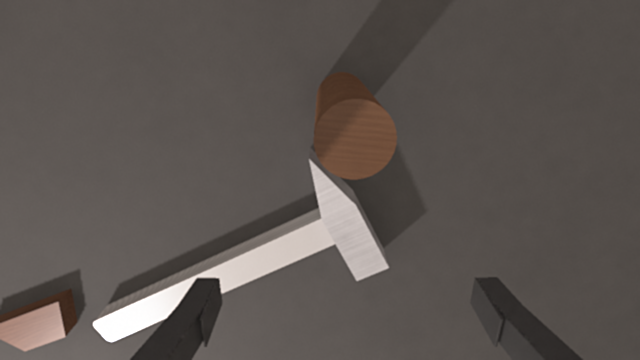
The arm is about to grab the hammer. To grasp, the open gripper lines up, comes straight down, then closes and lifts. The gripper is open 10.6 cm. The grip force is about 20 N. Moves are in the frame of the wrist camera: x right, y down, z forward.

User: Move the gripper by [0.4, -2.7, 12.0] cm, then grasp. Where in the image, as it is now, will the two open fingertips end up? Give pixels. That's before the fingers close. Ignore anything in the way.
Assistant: [270, 206] and [411, 206]

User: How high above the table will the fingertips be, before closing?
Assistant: 2.0 cm

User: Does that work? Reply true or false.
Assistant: true
